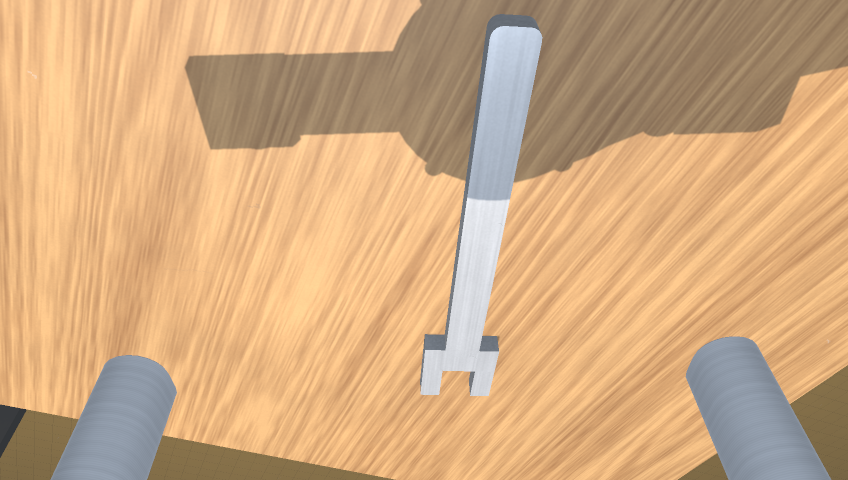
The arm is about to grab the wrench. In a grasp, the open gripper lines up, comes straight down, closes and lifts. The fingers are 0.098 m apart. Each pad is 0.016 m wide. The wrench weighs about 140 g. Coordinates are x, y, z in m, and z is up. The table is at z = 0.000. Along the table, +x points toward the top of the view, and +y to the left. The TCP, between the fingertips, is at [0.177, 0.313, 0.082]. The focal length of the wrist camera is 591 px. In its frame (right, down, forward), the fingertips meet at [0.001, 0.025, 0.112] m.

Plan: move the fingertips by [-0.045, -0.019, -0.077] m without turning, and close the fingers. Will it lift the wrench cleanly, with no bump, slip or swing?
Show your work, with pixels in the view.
Open fingertips: [334, 266] and [624, 257]
Their height above the table: 0.005 m
Way in: clear.
The fingers overlap it by 0.003 m from their tips.
Width at the pads: 0.012 m
Once gripped, the pads press on it about 5° from head-on.
Weight: about 140 g
Center of mass: [474, 267], 0.004 m horizontally from the middle of where it's gripped
The pads can hold that.
Answer: Yes.

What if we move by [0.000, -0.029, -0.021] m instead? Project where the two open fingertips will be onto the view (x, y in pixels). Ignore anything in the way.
[335, 295] and [787, 281]

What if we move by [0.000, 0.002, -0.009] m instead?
[173, 343] and [661, 328]
